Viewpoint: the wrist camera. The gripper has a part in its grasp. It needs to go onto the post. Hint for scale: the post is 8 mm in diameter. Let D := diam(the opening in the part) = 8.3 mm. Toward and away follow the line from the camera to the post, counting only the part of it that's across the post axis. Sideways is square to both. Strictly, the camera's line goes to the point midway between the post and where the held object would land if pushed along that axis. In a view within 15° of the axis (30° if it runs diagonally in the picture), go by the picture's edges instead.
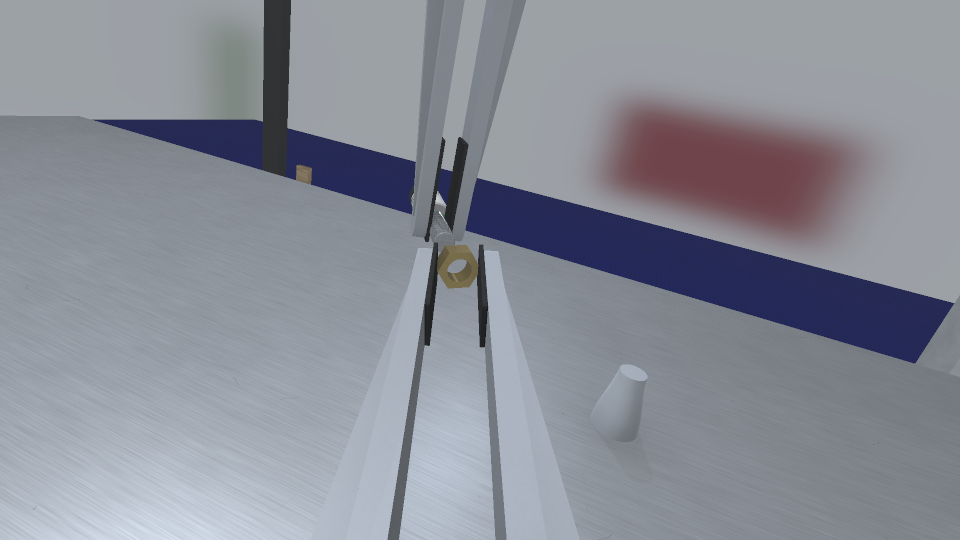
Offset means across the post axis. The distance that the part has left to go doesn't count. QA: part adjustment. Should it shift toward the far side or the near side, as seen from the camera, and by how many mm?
Near side, 5 mm
